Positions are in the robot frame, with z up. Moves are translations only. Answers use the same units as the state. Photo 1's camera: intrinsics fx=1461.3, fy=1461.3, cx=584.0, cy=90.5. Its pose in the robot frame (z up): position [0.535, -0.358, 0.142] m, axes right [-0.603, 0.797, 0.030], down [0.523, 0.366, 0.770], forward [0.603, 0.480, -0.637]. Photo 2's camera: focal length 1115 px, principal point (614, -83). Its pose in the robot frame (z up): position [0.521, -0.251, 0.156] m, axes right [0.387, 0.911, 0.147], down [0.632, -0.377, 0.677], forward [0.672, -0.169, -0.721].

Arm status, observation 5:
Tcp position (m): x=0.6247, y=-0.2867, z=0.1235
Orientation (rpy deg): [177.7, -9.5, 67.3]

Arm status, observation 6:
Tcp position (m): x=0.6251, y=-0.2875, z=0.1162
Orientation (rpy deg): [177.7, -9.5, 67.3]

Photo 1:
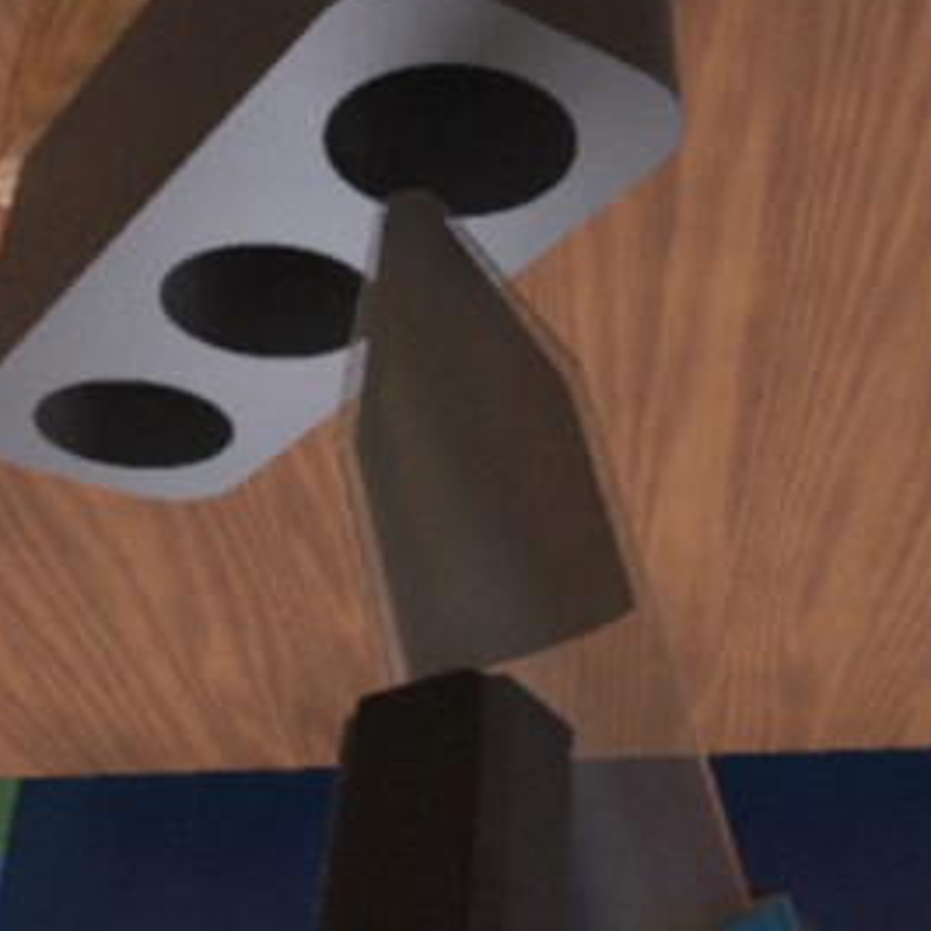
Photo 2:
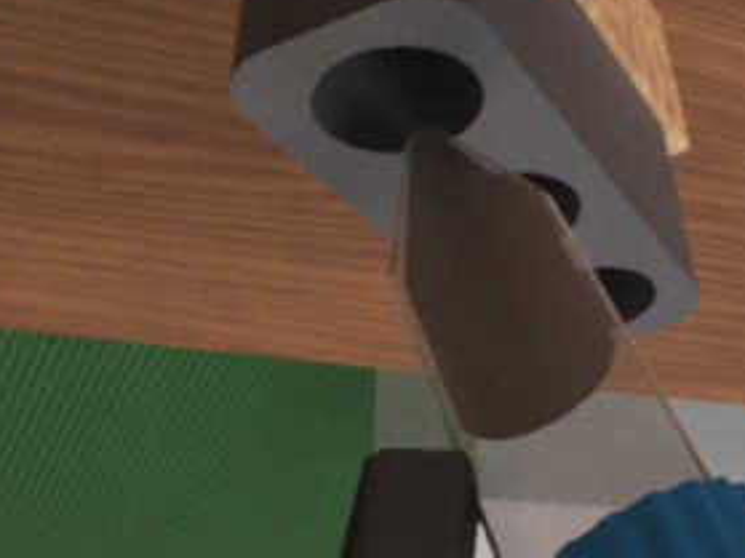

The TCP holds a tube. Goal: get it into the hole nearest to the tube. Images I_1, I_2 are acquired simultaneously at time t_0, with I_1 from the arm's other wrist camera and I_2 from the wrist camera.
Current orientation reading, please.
[177.7, -9.5, 67.3]

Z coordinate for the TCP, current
0.1162

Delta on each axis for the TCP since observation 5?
x=0.0004, y=-0.0008, z=-0.0073
